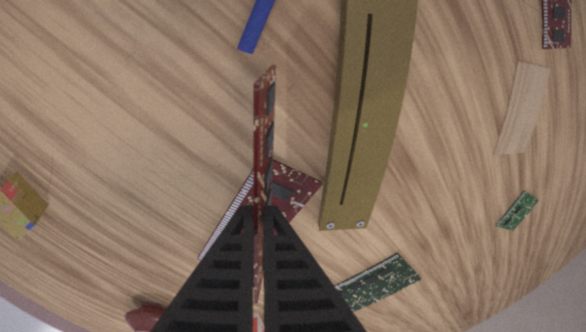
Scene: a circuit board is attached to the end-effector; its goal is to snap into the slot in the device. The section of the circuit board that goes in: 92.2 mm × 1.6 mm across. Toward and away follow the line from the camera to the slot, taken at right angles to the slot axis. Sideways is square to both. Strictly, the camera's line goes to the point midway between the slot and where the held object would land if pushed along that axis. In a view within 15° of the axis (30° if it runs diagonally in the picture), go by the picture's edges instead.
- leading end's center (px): x=270, y=174
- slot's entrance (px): x=357, y=124
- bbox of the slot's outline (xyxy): [339, 18, 372, 202]
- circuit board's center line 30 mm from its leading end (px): x=258, y=219
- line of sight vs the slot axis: 32°
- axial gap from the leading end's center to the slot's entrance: 6.4 mm
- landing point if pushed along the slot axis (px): x=270, y=165
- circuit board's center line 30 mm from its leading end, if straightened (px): x=273, y=226
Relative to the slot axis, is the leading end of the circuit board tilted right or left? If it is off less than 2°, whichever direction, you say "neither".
right
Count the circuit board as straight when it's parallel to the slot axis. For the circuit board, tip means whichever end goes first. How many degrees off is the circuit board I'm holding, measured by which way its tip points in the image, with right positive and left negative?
7°
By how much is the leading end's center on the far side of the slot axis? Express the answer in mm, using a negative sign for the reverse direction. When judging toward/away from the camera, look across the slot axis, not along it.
6.8
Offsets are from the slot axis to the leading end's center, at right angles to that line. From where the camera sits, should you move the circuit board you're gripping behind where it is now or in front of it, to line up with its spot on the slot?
In front
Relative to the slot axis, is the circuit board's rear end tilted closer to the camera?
yes
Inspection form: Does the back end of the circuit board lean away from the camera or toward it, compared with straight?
The back end leans 9° toward the camera.
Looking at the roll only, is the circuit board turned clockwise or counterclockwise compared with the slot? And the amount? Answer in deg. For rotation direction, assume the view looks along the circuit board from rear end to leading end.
clockwise, 2°
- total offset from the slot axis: 42.3 mm
